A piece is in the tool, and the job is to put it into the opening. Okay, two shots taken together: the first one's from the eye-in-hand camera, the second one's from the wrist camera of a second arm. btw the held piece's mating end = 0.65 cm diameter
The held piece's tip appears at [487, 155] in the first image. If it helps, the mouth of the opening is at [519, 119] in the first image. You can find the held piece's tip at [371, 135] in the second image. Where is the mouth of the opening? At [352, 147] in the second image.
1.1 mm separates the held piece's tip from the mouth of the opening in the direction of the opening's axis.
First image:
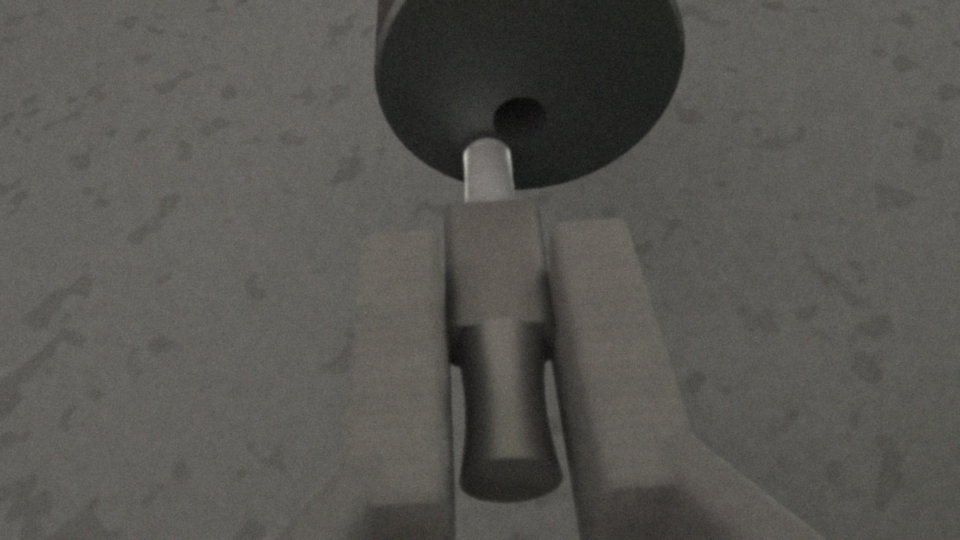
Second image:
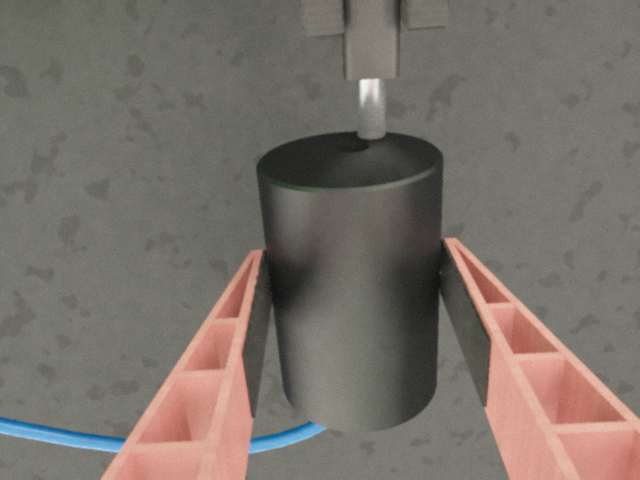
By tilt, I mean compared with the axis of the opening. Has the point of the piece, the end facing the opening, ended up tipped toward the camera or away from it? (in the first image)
Away from it
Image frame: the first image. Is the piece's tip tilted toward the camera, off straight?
No.
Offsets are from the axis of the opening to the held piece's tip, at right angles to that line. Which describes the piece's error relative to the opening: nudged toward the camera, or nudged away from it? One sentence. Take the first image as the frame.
It's nudged away from the camera.
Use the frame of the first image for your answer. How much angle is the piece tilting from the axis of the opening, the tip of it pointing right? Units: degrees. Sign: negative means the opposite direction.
1
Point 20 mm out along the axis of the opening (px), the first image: [535, 226]
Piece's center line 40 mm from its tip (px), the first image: [505, 402]
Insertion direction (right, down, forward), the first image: [-0.06, -0.77, 0.63]
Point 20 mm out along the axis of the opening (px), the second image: [348, 55]
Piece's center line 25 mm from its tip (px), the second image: [370, 21]
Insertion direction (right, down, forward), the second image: [0.07, 0.90, 0.44]
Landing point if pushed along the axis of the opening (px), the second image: [371, 139]
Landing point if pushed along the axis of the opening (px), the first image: [486, 150]
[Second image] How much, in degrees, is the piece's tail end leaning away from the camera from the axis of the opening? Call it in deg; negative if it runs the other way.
-2
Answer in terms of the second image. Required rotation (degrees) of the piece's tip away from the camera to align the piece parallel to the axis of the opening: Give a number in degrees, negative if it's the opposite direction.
-2
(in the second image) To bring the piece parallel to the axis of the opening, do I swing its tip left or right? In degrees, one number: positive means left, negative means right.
-1
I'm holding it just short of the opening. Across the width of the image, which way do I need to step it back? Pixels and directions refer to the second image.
To the left.
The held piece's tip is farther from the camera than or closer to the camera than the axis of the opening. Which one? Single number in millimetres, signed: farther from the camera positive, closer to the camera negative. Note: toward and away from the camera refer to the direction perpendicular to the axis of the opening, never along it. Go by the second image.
5.5
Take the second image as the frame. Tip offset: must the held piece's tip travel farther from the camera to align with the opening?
No
